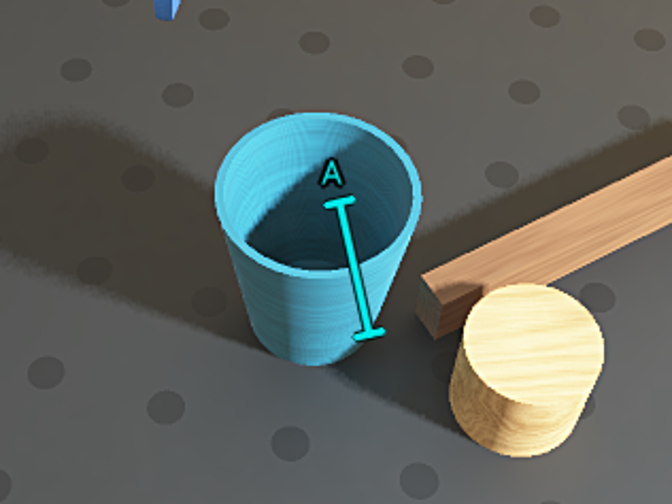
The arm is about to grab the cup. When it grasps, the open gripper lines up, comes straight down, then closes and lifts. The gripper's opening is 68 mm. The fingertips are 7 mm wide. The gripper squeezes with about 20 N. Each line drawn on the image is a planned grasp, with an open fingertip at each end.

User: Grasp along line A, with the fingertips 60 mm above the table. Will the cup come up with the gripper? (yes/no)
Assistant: yes
